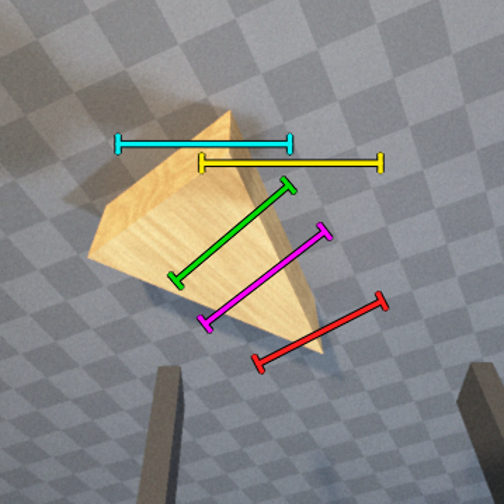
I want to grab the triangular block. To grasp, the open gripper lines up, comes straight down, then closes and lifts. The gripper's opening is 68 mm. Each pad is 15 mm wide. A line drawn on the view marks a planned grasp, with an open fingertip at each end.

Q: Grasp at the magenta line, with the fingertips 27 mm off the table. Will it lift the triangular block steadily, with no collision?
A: Yes.
